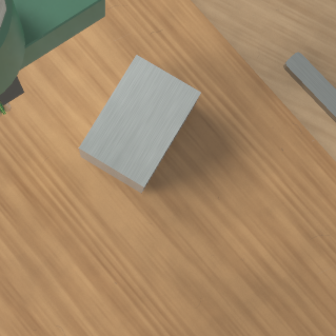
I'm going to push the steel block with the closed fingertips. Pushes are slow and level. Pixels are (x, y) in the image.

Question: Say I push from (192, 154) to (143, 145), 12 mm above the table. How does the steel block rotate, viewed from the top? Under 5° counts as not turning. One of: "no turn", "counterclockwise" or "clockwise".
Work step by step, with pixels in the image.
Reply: In the image, it goes mostly left.
The center of mass is at (139, 125).
The push's line passes below the center of mass.
Pushing left, below the center of mass, turns it clockwise.
Answer: clockwise
